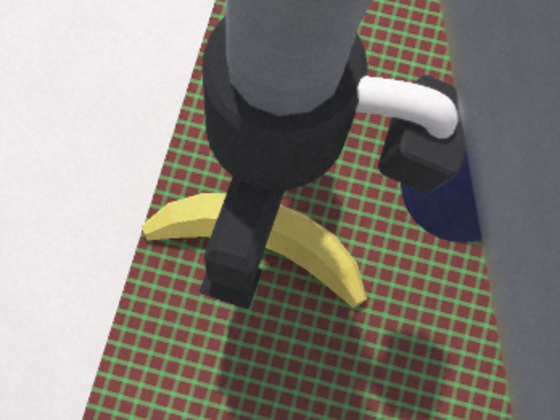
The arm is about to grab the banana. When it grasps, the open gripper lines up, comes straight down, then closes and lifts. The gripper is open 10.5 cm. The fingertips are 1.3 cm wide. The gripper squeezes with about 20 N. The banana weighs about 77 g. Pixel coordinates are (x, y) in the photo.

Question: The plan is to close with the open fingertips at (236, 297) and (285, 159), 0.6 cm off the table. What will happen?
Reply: It's held firmly, and lifts cleanly.
